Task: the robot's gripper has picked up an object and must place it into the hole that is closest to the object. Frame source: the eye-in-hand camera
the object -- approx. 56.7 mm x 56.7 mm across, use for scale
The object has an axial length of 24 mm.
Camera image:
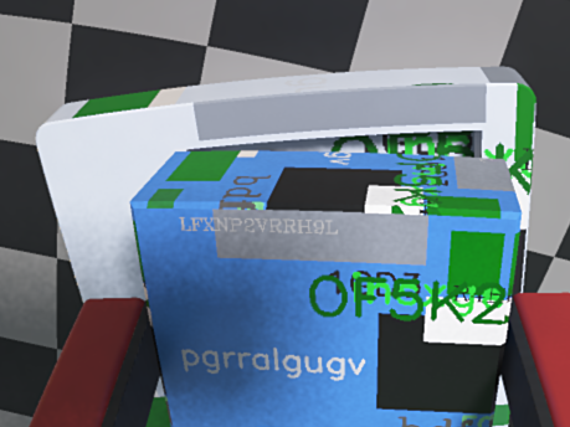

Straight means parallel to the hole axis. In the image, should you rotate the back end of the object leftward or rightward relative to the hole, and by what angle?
Rightward, 6°
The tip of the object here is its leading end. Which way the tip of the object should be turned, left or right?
It should be turned to the left.
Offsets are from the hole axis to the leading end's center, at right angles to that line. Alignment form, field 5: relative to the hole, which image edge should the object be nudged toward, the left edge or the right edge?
Right edge
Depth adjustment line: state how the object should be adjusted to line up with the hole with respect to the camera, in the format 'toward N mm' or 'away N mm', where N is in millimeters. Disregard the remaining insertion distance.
away 9 mm
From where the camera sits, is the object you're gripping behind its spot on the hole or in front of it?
In front
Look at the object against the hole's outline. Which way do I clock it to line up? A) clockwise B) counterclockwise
B
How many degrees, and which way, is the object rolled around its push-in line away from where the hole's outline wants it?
3° clockwise.
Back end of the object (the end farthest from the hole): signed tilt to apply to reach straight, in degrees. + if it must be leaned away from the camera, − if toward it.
3°
